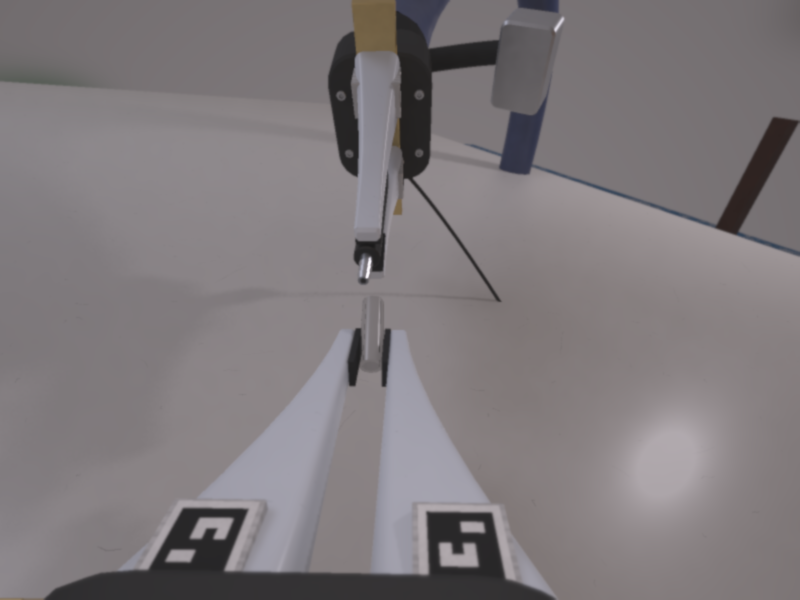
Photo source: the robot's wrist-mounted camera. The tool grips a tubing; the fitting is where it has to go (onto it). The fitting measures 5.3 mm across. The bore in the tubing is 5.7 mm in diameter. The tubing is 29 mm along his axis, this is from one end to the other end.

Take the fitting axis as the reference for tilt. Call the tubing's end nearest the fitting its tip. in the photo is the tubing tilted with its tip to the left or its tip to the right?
left
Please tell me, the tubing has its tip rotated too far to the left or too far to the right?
Too far to the left.
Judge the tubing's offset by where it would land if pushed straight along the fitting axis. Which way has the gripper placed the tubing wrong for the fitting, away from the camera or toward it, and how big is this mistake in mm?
Away from the camera, 8 mm.
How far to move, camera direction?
8 mm toward the camera.
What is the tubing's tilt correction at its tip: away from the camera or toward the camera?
The tip needs 7° away from the camera.
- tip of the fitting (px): x=363, y=280
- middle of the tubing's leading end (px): x=373, y=302
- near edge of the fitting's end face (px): x=363, y=276
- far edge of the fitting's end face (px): x=362, y=285
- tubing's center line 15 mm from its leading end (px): x=372, y=333
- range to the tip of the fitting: 15.8 cm
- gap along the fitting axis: 2 mm
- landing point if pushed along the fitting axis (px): x=373, y=298
